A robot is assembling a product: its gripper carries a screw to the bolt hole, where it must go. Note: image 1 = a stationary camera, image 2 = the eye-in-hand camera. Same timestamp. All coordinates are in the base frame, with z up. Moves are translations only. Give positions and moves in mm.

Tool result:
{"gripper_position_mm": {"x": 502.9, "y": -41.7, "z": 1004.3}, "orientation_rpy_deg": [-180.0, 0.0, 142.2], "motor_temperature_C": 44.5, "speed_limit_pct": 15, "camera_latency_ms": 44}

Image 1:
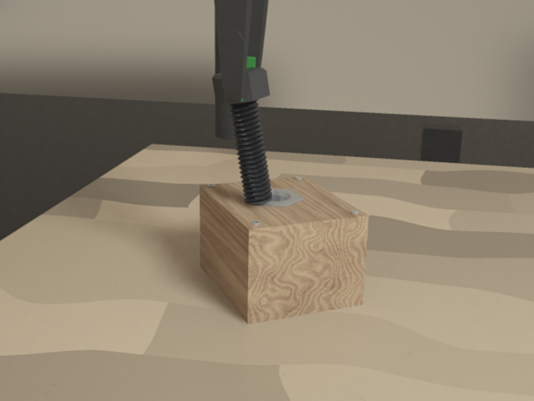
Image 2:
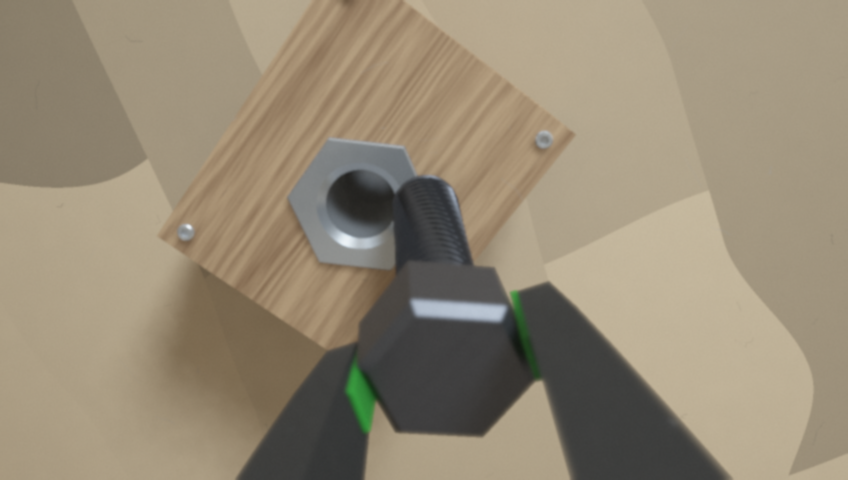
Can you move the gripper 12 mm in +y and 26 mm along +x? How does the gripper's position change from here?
{"x": 26.0, "y": 12.0, "z": 0.0}
